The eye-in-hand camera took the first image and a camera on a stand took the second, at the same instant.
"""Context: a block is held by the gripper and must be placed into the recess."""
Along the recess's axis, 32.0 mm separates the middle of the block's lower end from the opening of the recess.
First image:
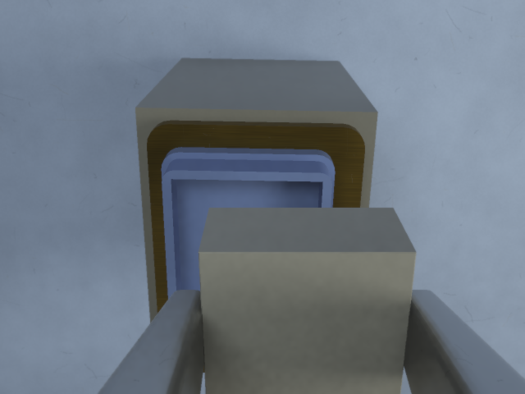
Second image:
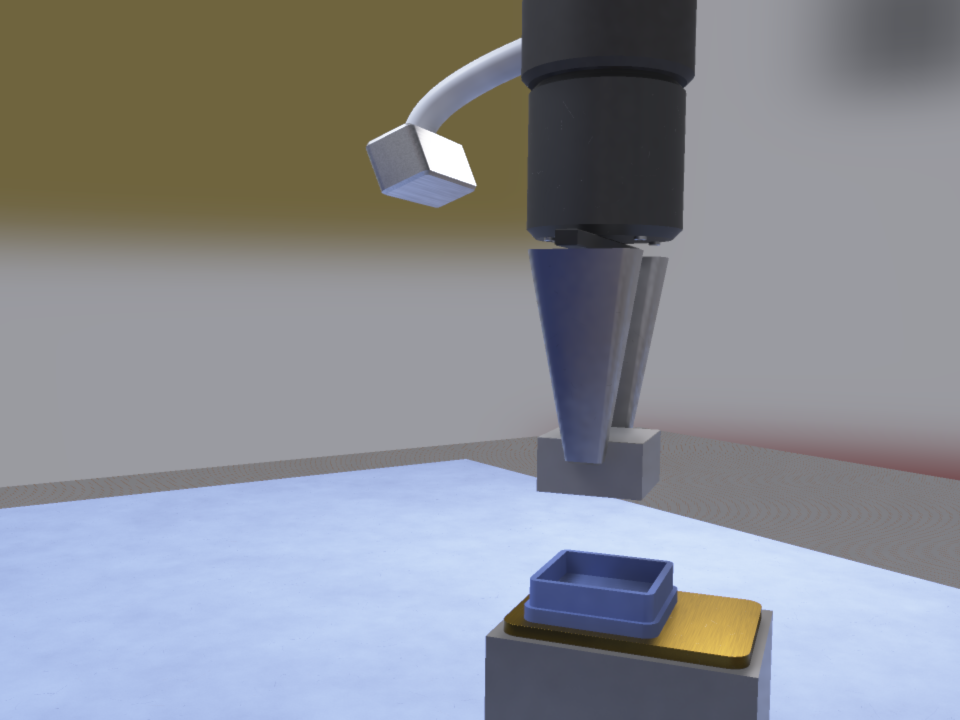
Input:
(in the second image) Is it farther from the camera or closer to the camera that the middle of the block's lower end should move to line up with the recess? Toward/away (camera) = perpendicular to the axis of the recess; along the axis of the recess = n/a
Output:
Closer

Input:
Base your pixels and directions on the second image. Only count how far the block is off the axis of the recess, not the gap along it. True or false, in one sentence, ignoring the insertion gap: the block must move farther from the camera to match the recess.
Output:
False, it must not move farther from the camera.

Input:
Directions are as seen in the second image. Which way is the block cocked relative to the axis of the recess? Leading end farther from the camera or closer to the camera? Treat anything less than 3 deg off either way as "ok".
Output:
ok

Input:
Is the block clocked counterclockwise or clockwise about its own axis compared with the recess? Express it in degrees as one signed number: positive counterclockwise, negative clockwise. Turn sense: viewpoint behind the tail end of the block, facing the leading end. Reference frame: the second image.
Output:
1

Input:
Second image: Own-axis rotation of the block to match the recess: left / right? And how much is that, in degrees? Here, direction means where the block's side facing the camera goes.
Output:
1 deg left
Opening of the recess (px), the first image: (246, 248)
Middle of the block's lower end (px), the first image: (299, 287)
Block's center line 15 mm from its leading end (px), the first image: (302, 322)
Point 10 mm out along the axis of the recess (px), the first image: (245, 264)
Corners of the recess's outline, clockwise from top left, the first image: (170, 179), (323, 181), (315, 311), (177, 308)
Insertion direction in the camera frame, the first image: [0.00, -0.38, 0.93]
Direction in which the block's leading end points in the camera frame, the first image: [0.00, -0.38, 0.93]
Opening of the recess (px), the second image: (603, 570)
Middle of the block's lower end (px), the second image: (600, 486)
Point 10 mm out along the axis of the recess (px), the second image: (604, 546)
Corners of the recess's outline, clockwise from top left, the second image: (536, 578), (566, 551), (667, 562), (647, 592)
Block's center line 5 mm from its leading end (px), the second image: (600, 474)
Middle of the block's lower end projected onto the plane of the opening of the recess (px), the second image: (598, 559)
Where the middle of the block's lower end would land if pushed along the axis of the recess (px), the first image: (293, 231)
